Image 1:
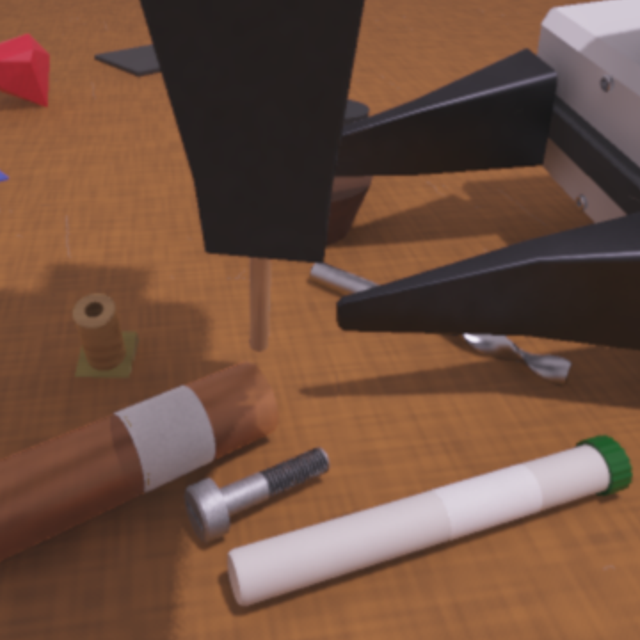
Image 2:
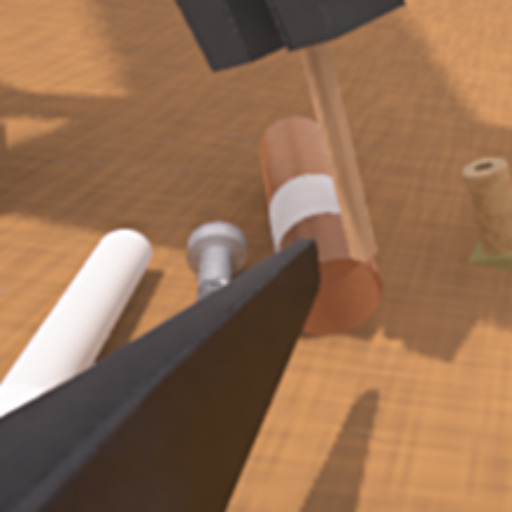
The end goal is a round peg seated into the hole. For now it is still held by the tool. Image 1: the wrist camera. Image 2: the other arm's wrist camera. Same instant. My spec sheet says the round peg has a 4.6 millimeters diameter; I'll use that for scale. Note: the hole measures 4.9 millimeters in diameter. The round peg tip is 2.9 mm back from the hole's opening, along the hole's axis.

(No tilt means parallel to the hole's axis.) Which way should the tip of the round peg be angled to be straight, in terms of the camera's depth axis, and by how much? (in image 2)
Toward the camera, 3°
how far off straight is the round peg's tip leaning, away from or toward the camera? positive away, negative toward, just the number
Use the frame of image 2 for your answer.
+3°
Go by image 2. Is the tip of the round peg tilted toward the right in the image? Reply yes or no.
no
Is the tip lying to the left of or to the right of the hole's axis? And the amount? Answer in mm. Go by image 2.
left, 28 mm
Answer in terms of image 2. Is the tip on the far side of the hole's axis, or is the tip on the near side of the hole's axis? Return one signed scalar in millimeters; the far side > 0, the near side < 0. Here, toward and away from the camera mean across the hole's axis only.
-33
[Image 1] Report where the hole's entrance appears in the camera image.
(93, 309)
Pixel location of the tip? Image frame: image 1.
(258, 343)
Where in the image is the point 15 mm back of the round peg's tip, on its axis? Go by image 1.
(259, 302)
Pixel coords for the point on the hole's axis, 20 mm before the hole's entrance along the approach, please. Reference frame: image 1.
(79, 259)
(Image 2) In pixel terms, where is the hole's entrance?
(483, 166)
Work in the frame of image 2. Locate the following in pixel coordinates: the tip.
(363, 253)
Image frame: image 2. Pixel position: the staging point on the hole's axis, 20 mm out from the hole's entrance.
(462, 85)
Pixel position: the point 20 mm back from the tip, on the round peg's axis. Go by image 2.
(339, 153)
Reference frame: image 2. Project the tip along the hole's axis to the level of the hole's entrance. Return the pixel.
(368, 266)
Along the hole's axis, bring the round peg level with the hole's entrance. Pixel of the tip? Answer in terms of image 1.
(258, 350)
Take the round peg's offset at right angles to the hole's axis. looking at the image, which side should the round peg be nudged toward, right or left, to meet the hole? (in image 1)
left
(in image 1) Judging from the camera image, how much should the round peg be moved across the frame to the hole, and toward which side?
39 mm toward the left
